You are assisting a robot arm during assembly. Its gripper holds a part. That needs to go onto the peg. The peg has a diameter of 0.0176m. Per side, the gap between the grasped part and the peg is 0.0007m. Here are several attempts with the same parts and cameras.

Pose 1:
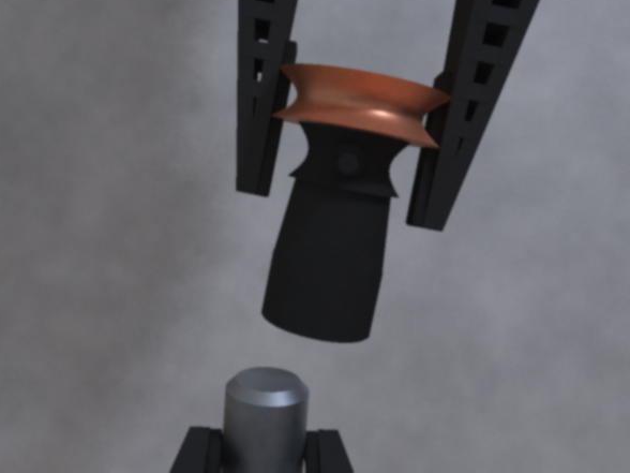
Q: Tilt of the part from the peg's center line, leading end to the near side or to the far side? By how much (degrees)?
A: 0°

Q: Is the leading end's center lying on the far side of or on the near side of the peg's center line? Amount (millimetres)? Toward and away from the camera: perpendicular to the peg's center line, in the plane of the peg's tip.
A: far side, 8.6 mm
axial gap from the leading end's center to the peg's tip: 10.2 mm

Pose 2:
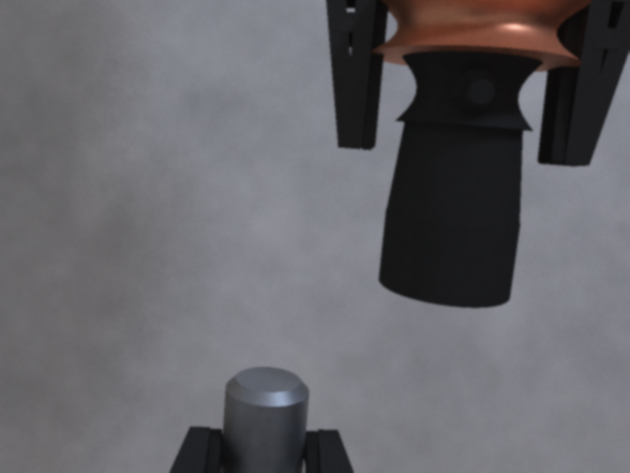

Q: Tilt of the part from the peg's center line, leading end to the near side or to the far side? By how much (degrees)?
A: far side, 2°

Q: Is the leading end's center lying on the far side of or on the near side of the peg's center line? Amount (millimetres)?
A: near side, 3.4 mm
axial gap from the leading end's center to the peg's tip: 23.5 mm

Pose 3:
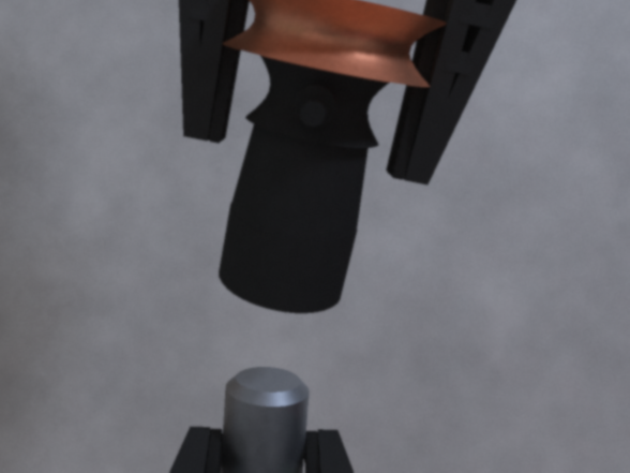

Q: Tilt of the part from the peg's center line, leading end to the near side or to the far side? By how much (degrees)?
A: far side, 11°

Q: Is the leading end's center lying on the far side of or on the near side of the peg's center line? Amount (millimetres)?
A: near side, 5.1 mm
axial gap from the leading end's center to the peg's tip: 21.6 mm

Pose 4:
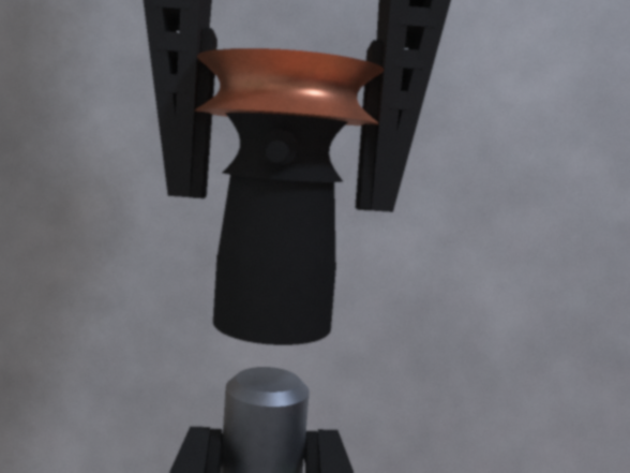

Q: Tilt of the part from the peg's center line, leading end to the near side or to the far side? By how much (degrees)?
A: 0°

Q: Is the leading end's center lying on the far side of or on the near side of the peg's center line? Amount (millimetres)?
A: 0.0 mm
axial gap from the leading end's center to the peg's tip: 11.4 mm

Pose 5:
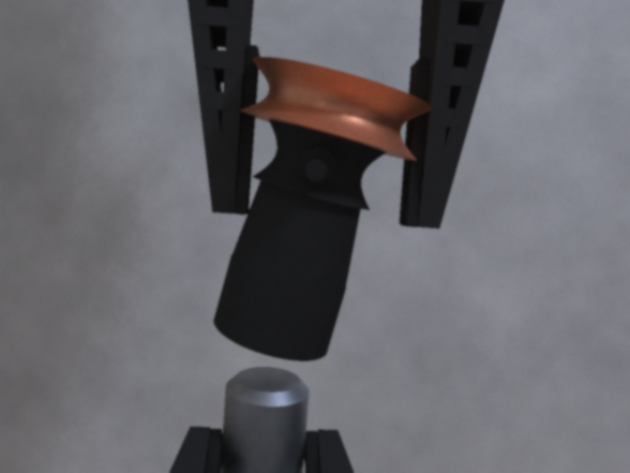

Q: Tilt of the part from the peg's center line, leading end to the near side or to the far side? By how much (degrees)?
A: 0°

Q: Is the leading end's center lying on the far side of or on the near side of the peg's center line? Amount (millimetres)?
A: 0.0 mm
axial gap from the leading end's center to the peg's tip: 9.3 mm

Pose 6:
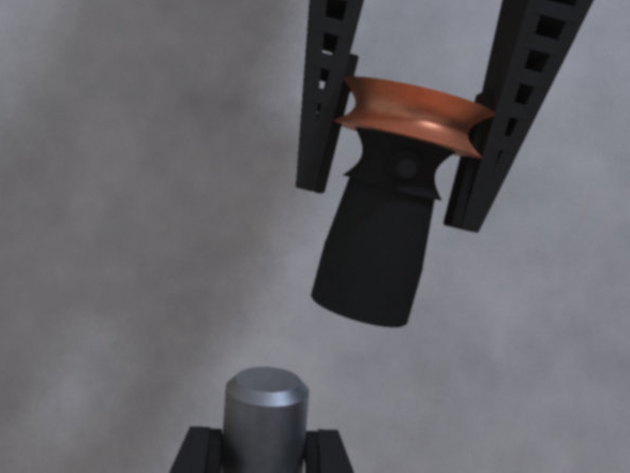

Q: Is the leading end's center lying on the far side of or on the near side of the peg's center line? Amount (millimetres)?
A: far side, 24.5 mm
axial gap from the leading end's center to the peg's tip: 10.2 mm

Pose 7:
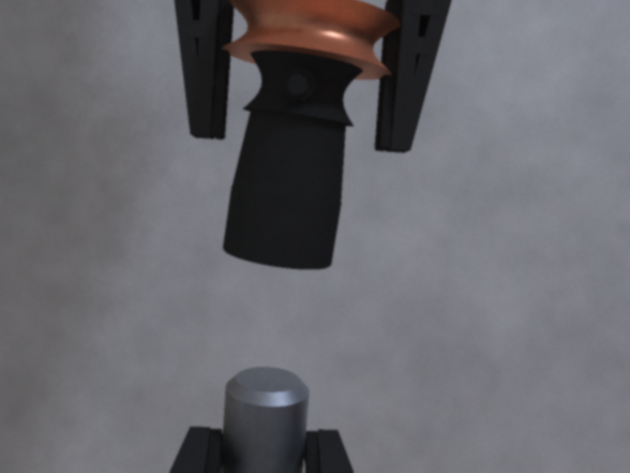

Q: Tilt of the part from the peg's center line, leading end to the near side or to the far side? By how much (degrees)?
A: 0°

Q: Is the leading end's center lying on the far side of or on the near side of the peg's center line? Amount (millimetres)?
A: far side, 10.6 mm
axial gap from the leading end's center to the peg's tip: 24.0 mm

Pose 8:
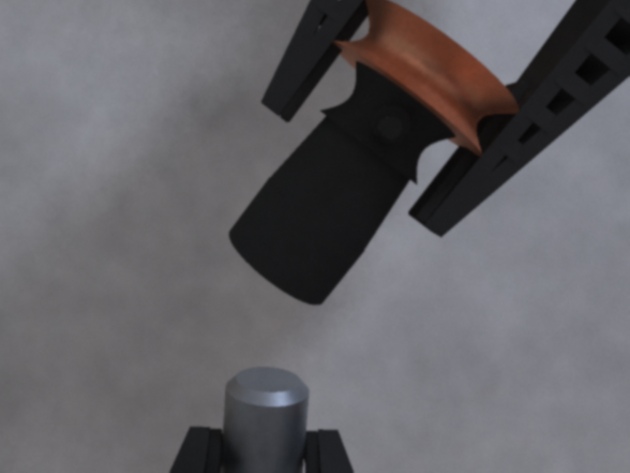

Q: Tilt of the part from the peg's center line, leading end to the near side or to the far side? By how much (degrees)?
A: far side, 6°

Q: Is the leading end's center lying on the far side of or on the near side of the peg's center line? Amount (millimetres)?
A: far side, 2.1 mm
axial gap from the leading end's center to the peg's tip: 23.4 mm
